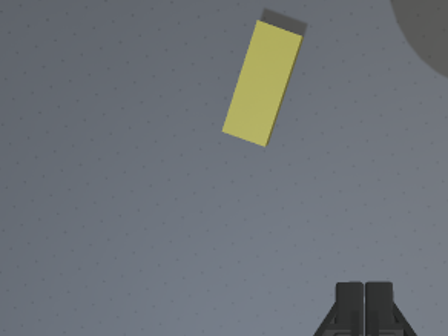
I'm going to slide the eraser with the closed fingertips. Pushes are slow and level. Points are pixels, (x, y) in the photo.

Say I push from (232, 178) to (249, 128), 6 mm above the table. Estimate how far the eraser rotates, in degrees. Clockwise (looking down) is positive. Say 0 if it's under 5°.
0
